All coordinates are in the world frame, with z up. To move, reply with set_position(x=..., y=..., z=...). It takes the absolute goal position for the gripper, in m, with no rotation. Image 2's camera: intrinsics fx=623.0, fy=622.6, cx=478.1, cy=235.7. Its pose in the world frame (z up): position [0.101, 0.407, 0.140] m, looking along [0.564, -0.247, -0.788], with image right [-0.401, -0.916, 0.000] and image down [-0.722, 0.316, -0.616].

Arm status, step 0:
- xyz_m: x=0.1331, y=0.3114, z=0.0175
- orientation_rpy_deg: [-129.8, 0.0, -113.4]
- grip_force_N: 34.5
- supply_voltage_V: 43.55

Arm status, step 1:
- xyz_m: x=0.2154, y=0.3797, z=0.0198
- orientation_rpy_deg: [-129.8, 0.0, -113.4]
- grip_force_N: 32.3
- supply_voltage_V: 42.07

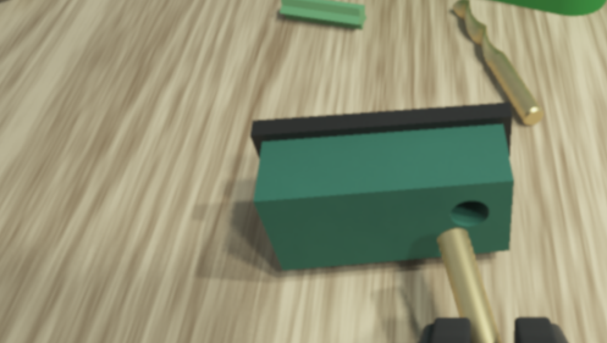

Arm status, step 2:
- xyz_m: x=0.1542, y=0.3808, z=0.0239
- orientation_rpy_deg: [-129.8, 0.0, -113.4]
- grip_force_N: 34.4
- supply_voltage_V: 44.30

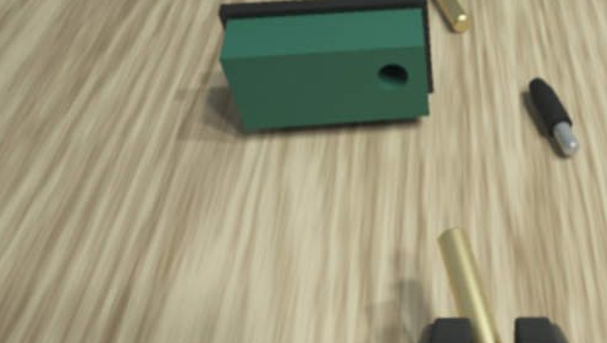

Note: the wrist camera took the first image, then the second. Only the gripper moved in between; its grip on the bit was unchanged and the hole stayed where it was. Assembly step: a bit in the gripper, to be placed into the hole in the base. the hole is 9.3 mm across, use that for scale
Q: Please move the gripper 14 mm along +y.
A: set_position(x=0.1542, y=0.3948, z=0.0239)
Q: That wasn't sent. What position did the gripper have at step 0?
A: x=0.1331, y=0.3114, z=0.0175
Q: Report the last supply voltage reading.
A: 44.30 V
